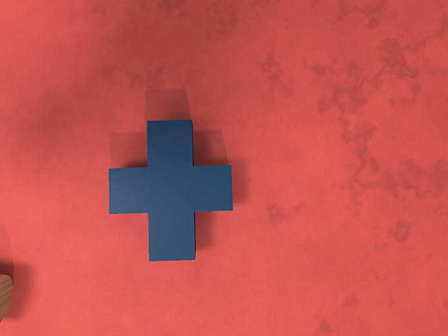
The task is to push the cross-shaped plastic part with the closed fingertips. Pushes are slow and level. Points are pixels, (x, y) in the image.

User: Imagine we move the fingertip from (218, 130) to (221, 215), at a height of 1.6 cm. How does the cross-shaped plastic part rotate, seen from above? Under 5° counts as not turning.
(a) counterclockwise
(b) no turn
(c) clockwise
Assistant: c
